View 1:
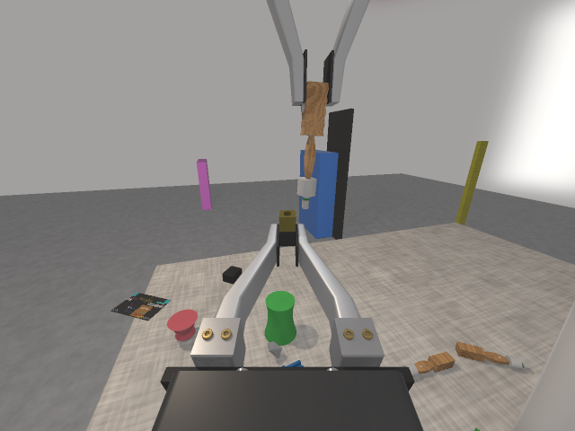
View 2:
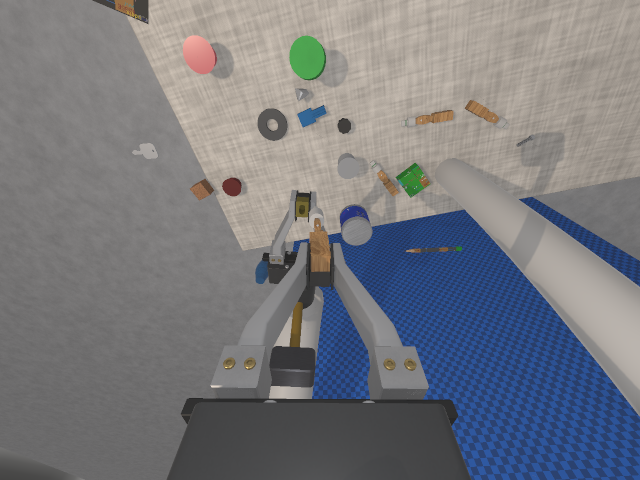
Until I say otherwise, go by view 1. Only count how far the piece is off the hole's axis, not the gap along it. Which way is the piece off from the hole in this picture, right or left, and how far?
Right, 13.0 mm

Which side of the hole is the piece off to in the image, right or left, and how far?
Right, 13.0 mm

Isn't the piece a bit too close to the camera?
No

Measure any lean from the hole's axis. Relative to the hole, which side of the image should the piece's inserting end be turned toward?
Right

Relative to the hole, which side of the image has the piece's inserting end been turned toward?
Left

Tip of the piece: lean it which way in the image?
Right
